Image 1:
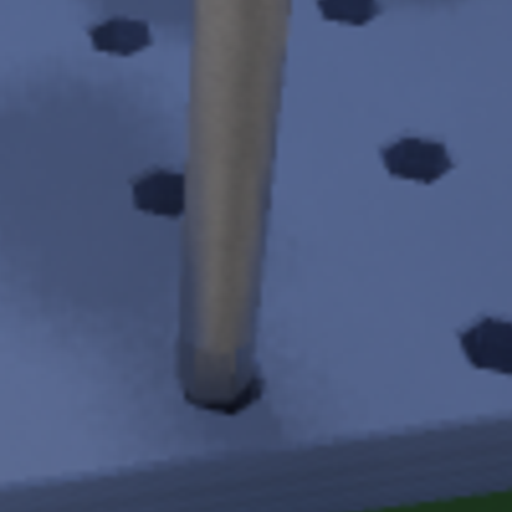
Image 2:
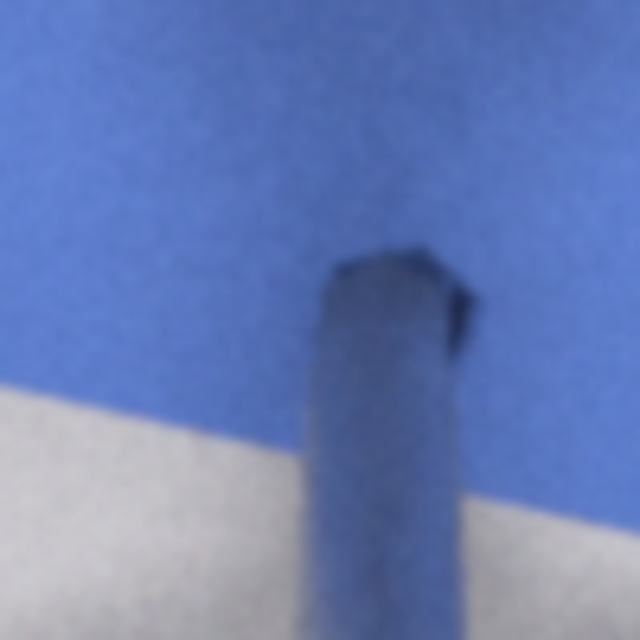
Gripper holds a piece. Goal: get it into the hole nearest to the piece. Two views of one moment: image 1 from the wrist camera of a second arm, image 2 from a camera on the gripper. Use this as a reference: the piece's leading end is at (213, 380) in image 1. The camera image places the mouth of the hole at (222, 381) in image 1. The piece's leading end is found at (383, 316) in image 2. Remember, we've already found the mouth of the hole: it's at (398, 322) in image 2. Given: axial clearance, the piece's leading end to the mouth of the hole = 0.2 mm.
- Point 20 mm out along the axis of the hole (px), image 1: (232, 262)
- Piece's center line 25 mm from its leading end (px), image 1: (225, 227)
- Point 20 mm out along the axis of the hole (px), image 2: (399, 476)
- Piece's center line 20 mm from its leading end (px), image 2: (381, 470)
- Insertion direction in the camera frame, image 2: [-0.06, -0.43, 0.90]
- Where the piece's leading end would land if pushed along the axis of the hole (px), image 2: (383, 315)
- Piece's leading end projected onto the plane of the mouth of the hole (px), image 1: (213, 381)
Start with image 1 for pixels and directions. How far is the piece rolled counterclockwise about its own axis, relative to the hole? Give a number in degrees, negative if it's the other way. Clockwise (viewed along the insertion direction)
15
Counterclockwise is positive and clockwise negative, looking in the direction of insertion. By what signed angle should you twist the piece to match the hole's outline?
-15°
